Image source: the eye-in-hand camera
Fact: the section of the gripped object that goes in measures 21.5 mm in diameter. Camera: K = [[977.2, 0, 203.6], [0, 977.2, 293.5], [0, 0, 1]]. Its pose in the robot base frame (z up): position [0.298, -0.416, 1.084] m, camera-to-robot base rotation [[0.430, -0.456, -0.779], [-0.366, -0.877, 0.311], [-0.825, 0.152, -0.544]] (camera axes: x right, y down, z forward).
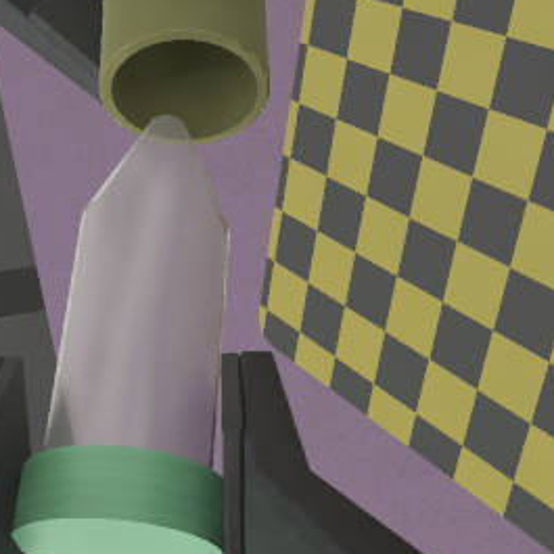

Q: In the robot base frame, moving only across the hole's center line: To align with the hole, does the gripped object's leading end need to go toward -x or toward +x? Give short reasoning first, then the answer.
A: Move to the right ≈ 2.6 mm, along [0.40, -0.36, -0.84]
Move further from the camera ≈ -4.2 mm, along [-0.91, -0.16, -0.37]
x: 2.6 × 0.4 + -4.2 × -0.91 = 4.9 mm
Answer: +x

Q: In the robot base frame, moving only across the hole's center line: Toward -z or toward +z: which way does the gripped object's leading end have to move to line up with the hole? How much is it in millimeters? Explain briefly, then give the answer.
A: Move to the right ≈ 2.6 mm, along [0.40, -0.36, -0.84]
Move further from the camera ≈ -4.2 mm, along [-0.91, -0.16, -0.37]
z: 2.6 × -0.84 + -4.2 × -0.37 = -0.6 mm
Answer: 0.6 mm -z

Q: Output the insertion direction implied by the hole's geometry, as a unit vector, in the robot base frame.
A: [0.00, 0.92, -0.40]

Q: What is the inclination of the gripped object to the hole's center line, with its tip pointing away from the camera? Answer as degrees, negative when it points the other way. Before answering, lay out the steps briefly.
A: If it were straight, the gripped object would be seen about 50° from end-on
It's seen about 51° from end-on
Its back end leans 51 - 50 = 1° further from the camera, so its tip points nearer to the camera
Answer: -1

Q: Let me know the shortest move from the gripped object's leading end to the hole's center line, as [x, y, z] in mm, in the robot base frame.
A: [4.9, -0.3, -0.6]

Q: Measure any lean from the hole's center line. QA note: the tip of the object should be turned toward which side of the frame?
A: Left

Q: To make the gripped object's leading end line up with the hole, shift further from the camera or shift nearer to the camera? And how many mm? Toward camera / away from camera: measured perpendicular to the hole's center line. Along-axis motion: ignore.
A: 4.2 mm nearer

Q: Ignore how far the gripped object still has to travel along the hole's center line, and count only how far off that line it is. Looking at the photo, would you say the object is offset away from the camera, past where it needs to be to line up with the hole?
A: Yes

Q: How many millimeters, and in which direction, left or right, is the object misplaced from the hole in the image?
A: 2.6 mm, left

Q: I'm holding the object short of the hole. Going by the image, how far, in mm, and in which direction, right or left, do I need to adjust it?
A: 2.6 mm, right
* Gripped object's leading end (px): (167, 126)
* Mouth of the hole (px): (184, 93)
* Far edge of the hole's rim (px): (183, 139)
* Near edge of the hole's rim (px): (185, 39)
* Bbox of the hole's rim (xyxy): [111, 39, 257, 139]
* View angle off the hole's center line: 48°
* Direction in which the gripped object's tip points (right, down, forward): [0.07, -0.87, 0.49]
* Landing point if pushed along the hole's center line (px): (167, 110)
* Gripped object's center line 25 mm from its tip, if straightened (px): (166, 264)
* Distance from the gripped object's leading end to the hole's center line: 4.9 mm
